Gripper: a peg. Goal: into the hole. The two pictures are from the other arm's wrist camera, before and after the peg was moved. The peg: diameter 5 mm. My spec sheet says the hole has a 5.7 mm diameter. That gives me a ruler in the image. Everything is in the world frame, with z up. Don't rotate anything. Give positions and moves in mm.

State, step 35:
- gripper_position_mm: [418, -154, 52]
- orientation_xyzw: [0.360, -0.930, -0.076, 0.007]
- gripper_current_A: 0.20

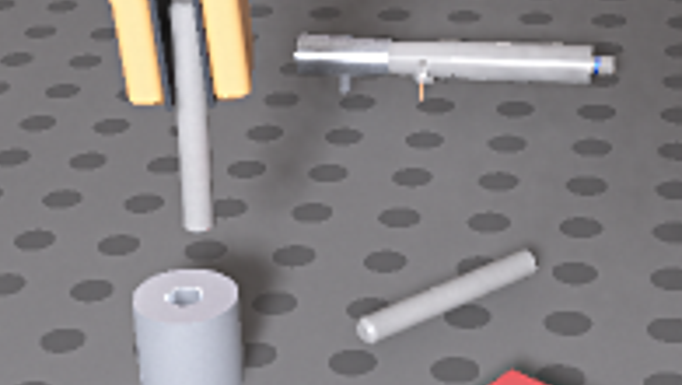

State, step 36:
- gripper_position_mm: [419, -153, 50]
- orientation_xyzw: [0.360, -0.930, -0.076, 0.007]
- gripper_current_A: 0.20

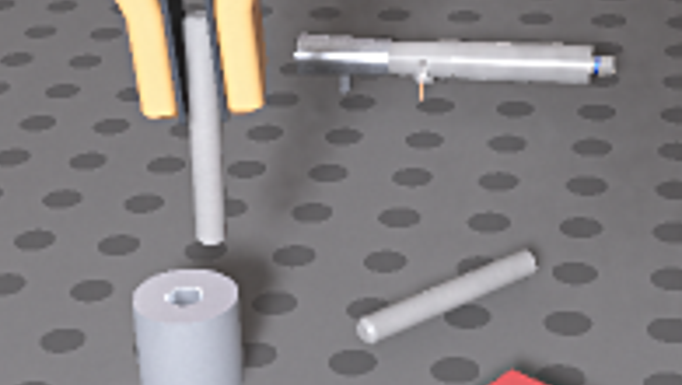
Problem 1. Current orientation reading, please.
[0.360, -0.930, -0.076, 0.007]
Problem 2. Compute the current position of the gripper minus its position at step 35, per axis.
[1, 1, -2]
